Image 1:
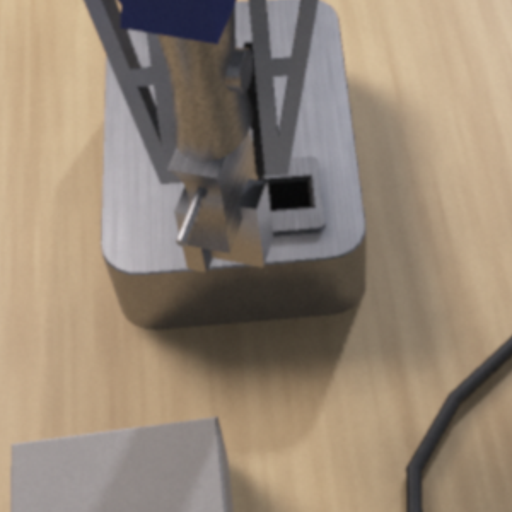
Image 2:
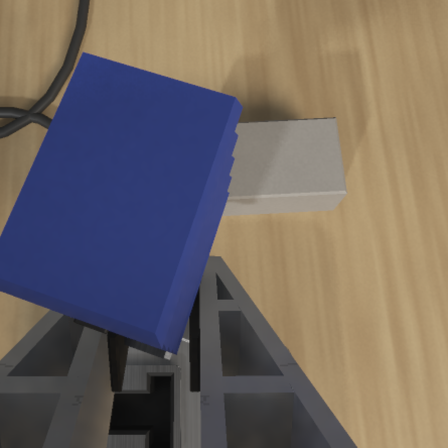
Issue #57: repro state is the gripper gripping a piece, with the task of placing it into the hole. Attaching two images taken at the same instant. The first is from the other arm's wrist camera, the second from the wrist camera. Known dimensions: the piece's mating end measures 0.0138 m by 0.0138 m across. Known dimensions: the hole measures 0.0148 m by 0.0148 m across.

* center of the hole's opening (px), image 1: [274, 194]
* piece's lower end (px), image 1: [233, 248]
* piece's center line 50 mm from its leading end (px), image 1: [199, 40]
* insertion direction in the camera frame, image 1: [-0.01, 0.51, 0.86]
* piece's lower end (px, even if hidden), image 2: [172, 301]
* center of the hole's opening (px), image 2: [137, 411]
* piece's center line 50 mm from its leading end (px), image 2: [155, 264]
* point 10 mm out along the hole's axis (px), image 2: [132, 415]
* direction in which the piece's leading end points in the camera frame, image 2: [0.02, 0.34, 0.94]
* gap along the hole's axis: 11.8 mm
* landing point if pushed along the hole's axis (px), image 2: [174, 307]
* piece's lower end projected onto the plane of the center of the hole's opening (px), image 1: [240, 285]

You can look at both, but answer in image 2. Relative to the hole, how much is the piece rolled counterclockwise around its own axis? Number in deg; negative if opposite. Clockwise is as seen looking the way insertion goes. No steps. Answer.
-19

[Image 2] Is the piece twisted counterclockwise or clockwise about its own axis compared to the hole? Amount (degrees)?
clockwise, 19°

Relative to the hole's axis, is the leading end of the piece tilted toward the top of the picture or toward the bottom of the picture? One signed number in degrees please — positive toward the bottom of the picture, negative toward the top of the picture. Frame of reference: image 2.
0

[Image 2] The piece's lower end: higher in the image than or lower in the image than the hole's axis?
higher

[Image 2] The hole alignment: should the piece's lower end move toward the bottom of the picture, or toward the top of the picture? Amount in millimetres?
down, 22.5 mm

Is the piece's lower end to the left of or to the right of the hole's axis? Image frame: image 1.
left
